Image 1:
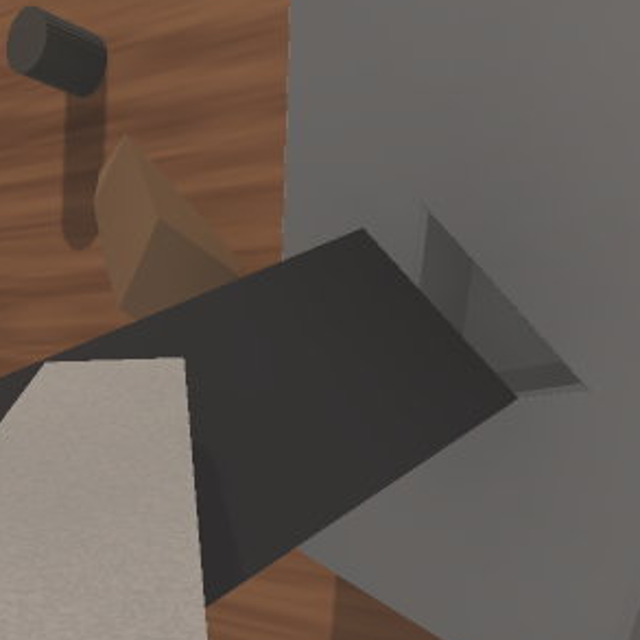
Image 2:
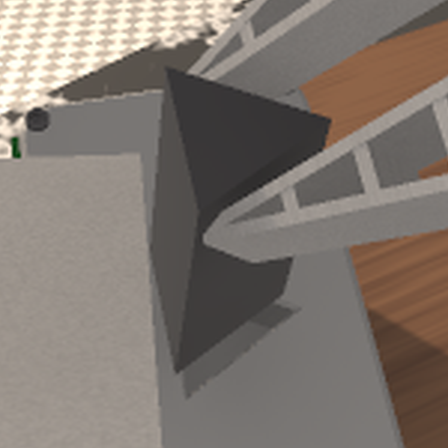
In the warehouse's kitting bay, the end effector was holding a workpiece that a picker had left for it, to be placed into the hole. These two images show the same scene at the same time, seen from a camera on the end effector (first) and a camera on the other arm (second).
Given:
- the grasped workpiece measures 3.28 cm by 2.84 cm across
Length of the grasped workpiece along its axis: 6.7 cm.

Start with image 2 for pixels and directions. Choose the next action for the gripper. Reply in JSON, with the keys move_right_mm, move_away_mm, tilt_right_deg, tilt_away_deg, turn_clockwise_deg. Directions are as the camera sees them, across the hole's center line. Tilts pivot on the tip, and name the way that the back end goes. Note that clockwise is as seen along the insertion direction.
{"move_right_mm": 3.2, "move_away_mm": 0.9, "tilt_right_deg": -3, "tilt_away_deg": -3, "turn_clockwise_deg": 0}
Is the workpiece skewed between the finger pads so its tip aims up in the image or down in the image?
down
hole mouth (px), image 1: [463, 339]
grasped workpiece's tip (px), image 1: [403, 353]
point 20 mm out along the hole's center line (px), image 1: [376, 386]
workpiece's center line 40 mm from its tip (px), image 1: [215, 457]
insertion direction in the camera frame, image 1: [0.74, -0.43, 0.52]
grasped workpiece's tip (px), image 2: [202, 305]
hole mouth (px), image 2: [215, 321]
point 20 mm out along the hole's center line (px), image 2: [219, 283]
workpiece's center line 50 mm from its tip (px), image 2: [223, 183]
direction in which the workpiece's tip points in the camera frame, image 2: [-0.05, 0.50, 0.87]
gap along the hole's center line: 9.8 mm
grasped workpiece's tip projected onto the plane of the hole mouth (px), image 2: [201, 323]
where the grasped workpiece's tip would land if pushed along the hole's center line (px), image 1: [444, 331]
